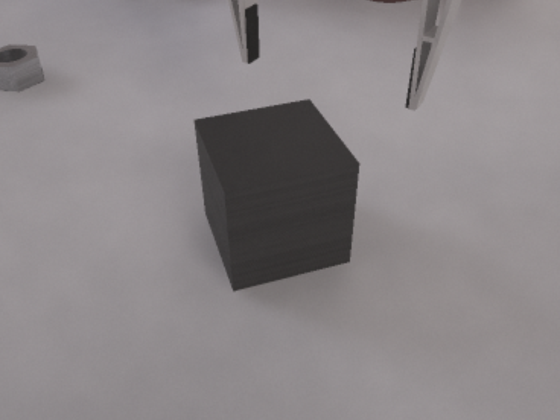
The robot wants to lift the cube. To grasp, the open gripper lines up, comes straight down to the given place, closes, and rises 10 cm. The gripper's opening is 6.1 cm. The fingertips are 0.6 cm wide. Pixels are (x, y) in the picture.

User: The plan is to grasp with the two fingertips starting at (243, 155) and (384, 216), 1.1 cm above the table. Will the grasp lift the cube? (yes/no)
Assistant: no
